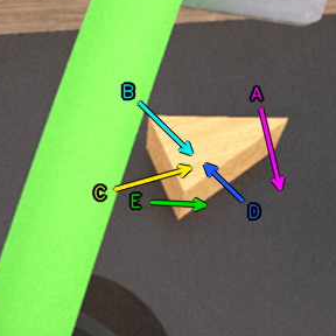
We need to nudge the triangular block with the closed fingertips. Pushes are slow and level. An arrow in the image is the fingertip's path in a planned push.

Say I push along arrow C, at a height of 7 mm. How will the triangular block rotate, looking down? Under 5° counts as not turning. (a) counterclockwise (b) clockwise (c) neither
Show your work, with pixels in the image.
The push goes from [115, 189] to [189, 168].
In the image, it goes mostly right.
The center of mass is at [204, 155]. Projected to the push's height, it's at [201, 164].
The push's line passes through the center of mass.
Pushing right, through the center of mass, slides it with almost no turn.
Answer: c
